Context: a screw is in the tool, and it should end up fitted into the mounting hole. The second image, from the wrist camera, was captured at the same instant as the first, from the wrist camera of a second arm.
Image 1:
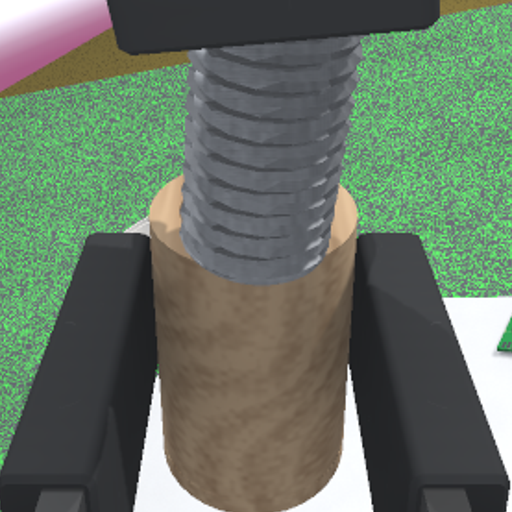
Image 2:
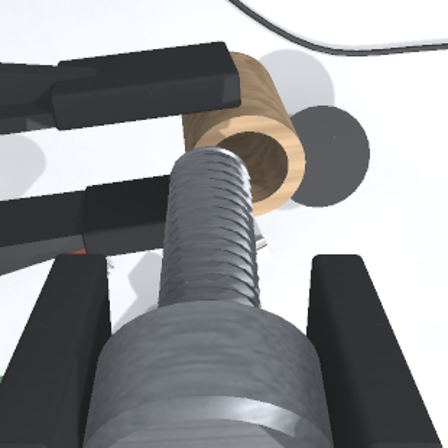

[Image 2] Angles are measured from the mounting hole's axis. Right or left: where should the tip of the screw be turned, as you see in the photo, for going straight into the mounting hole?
left
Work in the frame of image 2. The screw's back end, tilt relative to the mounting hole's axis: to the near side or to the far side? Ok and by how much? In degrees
Far side, 4°
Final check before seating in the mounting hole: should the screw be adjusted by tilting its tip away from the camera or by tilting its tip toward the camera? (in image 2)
It should be adjusted by tilting its tip 4° away from the camera.
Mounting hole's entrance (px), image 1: [253, 208]
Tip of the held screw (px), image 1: [254, 237]
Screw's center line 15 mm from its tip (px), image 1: [268, 114]
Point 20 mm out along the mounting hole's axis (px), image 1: [253, 42]
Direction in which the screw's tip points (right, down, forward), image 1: [-0.08, 0.86, 0.50]
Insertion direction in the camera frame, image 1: [0.00, 0.91, 0.42]
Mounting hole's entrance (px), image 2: [247, 169]
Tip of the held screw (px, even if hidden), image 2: [209, 177]
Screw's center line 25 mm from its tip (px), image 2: [209, 268]
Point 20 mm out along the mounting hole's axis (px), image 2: [263, 228]
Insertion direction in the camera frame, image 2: [-0.10, -0.49, 0.87]
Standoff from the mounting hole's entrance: 1.1 mm
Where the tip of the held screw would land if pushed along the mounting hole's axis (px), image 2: [209, 174]
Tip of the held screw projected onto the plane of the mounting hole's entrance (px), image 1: [254, 246]
